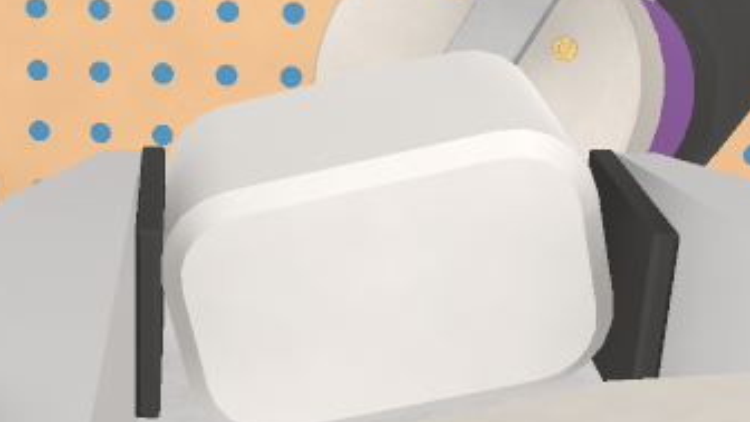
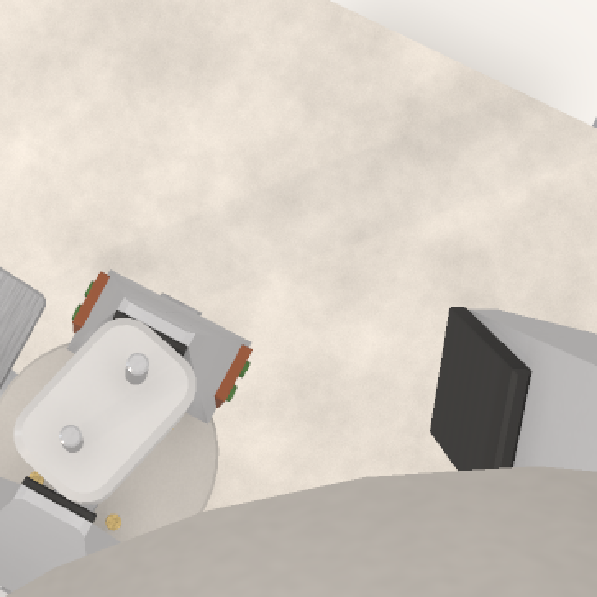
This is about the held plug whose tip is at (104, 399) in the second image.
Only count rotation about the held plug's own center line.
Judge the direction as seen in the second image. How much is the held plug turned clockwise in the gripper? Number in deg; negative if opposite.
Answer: +14

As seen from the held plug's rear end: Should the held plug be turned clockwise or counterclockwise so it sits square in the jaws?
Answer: Clockwise

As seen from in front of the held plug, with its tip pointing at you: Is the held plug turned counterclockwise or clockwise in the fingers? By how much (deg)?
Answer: 14° clockwise
